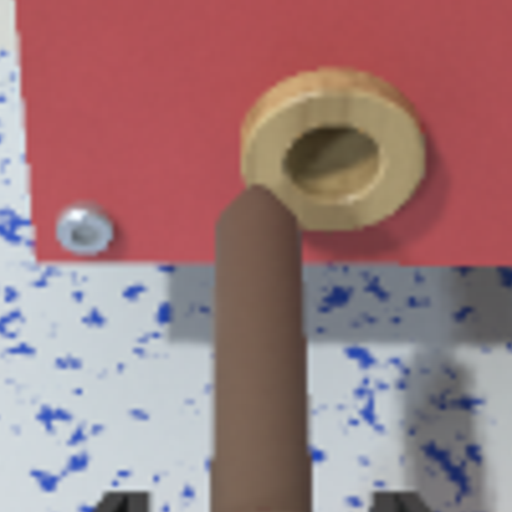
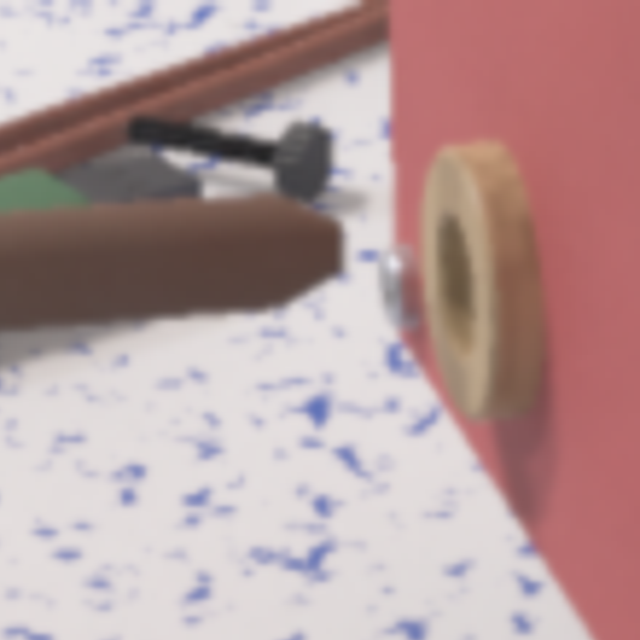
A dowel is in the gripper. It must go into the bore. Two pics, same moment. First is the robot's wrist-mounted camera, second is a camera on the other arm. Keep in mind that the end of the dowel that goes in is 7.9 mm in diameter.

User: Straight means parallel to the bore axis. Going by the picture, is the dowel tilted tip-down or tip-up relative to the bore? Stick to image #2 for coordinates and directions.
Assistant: tip-down

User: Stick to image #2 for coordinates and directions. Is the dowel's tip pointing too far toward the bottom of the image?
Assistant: Yes

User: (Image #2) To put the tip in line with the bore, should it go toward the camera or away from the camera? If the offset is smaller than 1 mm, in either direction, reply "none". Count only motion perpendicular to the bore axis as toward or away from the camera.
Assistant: toward

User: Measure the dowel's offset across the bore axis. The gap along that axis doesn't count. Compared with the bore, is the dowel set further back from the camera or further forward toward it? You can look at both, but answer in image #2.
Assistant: Further back
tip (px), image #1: (257, 200)
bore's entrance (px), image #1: (334, 165)
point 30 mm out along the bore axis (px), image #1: (358, 392)
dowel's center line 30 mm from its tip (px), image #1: (260, 429)
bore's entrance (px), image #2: (455, 286)
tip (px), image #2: (341, 247)
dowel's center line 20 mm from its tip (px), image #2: (51, 268)
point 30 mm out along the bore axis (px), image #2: (14, 345)
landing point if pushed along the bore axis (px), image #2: (425, 236)
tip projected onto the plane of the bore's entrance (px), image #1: (254, 160)

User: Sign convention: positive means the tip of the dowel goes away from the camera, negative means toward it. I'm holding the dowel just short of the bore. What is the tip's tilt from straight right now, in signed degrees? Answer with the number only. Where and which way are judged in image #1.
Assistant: 3

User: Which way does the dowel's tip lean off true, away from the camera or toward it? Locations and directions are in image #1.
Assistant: Away
